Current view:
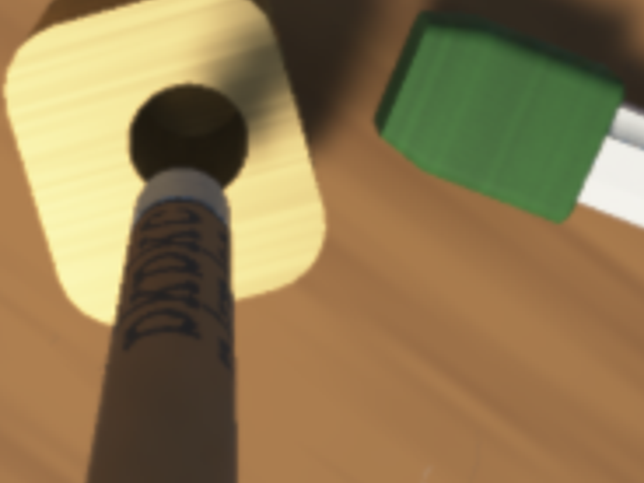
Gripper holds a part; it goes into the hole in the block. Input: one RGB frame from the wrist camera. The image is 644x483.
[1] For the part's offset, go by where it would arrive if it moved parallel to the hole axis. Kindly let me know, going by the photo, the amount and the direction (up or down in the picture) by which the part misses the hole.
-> Down, 4.2 mm
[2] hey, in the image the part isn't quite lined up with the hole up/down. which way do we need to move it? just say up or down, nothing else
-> up
